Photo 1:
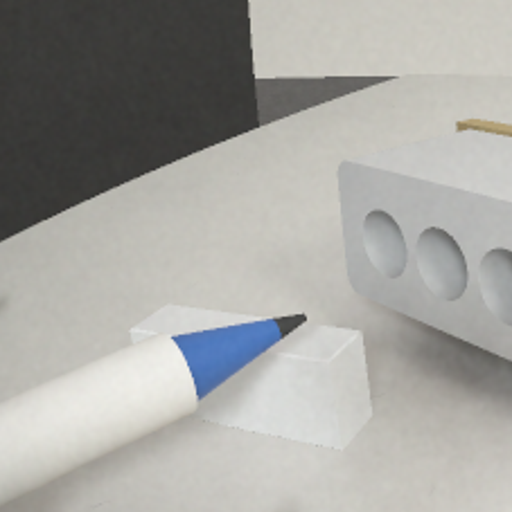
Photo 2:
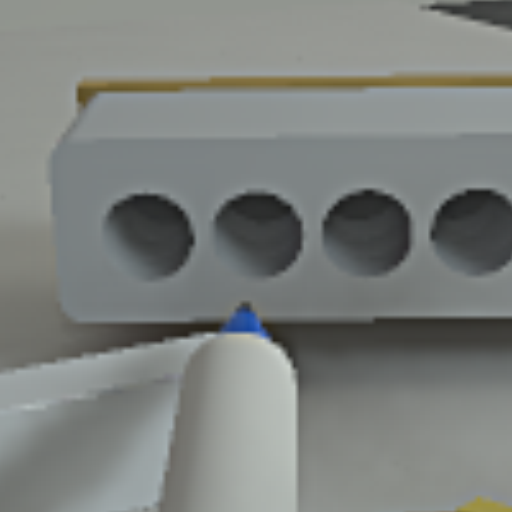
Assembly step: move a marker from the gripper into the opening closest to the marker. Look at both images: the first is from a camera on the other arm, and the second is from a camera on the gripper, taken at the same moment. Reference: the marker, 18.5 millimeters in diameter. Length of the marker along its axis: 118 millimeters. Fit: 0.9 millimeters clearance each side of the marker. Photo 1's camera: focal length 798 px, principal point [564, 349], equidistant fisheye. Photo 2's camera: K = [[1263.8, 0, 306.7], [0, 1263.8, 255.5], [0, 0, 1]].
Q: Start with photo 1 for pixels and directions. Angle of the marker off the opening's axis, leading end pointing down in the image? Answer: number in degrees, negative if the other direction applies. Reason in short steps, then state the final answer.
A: Leading end at [304, 317]
50 mm back along its center line: [112, 401]
If it were straight, that would be at [111, 400]
The difference has a component of 1.7 px down in the image
At about 4.87 px/mm, that's 1.7 / 4.87 = 0.3 mm
Its rear end leans asin(0.3 / 50) = 0° that way
Answer: 0
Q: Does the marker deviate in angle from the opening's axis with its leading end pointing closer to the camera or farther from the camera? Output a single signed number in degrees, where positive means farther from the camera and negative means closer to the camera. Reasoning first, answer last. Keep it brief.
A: If it were straight, the marker would be seen about 63° from end-on
It's seen about 63° from end-on
Its rear end leans 63 - 63 = 0°
Answer: 0
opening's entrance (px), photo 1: [441, 264]
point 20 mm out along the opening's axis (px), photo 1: [381, 287]
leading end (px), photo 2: [245, 306]
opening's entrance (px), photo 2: [257, 236]
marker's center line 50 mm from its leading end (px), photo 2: [235, 429]
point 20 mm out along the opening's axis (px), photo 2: [254, 266]
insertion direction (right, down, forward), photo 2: [-0.01, -0.33, 0.94]
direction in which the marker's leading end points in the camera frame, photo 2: [-0.01, -0.33, 0.94]
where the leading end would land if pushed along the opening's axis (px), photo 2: [253, 236]
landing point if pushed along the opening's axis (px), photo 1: [438, 263]
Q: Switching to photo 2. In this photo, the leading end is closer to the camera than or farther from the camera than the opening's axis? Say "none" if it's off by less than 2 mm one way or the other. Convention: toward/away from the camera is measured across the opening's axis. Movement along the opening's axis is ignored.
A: none
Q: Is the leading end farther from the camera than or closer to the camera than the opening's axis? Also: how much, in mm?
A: farther, 0.1 mm
